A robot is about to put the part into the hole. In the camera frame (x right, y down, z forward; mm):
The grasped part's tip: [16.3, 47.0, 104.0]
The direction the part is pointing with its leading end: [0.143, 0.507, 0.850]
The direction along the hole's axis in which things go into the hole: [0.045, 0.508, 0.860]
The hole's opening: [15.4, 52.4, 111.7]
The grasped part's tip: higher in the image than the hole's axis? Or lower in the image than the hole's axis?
Higher
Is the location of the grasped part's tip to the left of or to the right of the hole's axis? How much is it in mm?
1.3 mm right
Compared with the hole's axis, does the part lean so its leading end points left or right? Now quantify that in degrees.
6° right
